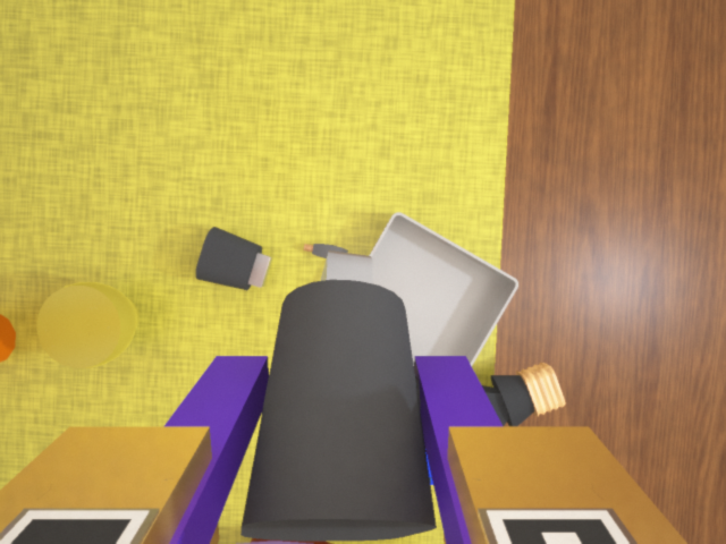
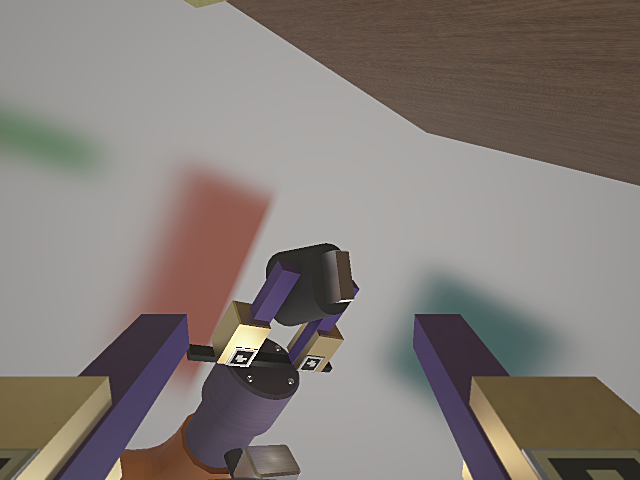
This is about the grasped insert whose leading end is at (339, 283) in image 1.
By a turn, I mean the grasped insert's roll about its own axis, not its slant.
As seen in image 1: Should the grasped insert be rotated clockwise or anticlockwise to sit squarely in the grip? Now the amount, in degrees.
12.7° anticlockwise
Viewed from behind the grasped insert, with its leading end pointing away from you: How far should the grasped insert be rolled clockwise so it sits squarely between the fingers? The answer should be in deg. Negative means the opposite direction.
-12.7
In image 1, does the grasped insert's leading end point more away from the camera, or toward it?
away
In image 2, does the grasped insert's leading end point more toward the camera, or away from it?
toward
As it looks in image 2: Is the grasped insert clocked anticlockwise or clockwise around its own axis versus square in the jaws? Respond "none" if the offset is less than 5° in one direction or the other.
anticlockwise
